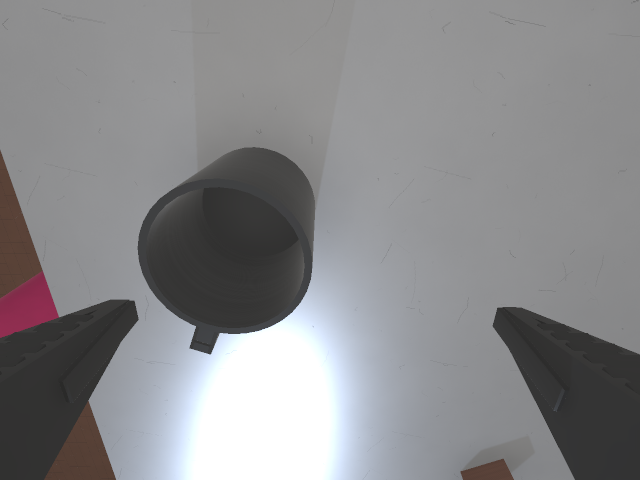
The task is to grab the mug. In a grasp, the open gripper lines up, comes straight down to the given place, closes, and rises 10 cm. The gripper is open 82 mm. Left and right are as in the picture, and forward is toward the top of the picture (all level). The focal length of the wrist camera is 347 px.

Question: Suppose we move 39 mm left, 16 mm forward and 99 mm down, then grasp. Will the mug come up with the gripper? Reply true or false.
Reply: false
